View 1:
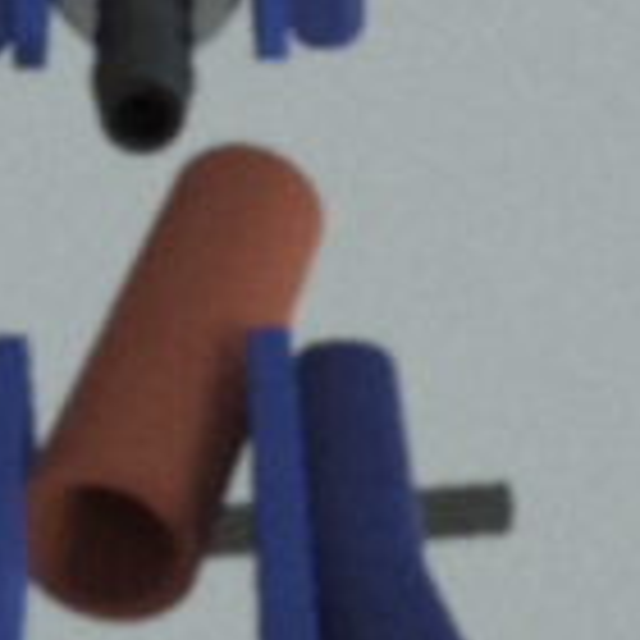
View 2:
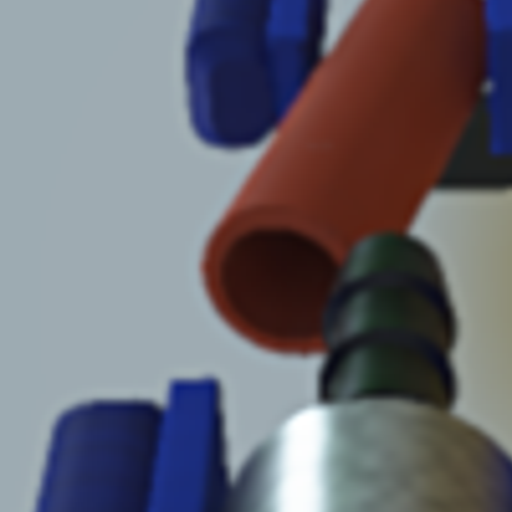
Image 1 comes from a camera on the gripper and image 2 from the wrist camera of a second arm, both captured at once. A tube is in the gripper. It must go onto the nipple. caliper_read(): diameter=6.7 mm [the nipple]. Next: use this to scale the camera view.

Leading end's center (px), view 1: [246, 210]
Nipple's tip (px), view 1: [141, 117]
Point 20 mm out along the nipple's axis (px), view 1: [136, 291]
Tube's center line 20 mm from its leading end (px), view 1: [165, 400]
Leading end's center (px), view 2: [283, 284]
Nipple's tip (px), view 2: [392, 276]
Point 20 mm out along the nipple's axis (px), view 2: [399, 99]
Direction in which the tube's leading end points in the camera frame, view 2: [-0.22, 0.51, -0.83]
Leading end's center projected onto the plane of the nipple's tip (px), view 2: [277, 339]
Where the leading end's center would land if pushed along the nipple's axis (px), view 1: [244, 166]

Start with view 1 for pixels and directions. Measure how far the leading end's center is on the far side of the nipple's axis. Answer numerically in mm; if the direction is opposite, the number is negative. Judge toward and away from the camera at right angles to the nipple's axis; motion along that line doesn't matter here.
3.4

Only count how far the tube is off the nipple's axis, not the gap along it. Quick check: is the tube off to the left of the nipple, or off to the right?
It's off to the right.

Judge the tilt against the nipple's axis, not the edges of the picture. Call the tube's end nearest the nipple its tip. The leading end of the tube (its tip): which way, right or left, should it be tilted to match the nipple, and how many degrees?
Left, 14°

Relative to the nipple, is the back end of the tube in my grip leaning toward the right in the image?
No

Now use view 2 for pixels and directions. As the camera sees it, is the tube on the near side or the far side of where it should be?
the far side
